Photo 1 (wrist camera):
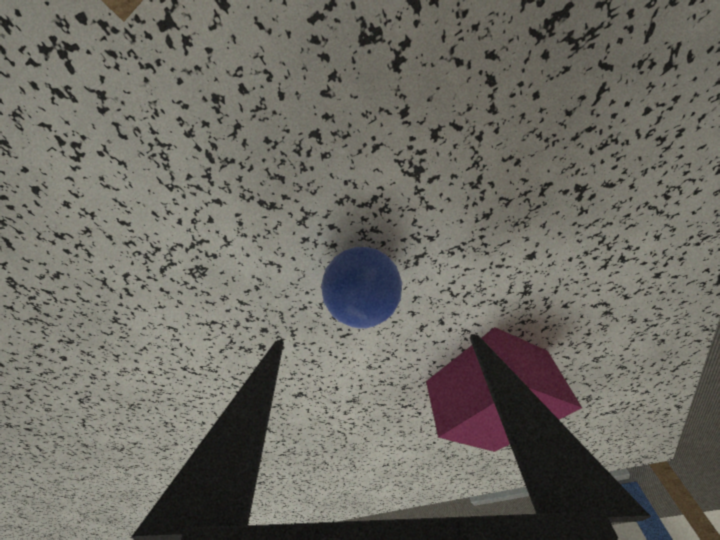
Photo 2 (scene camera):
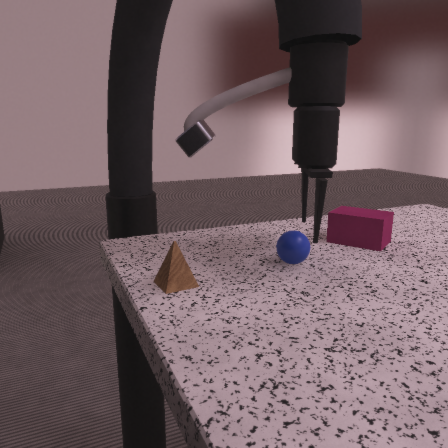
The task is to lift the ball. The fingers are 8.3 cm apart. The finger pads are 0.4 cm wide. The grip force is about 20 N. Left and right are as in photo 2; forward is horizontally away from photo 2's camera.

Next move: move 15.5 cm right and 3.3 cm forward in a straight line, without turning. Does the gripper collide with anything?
Yes
